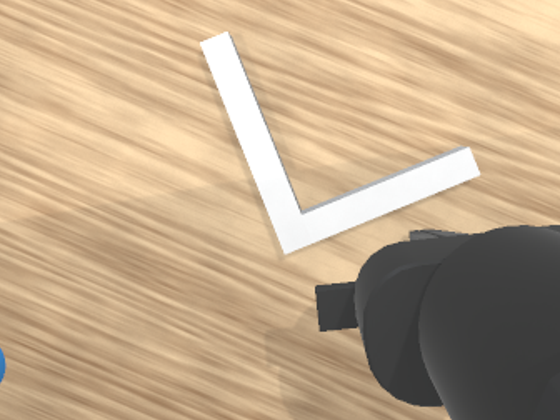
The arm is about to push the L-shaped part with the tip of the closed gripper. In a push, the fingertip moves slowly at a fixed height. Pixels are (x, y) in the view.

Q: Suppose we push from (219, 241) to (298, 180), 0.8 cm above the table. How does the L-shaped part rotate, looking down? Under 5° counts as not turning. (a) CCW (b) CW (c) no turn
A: c

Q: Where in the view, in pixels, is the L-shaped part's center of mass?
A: (315, 164)
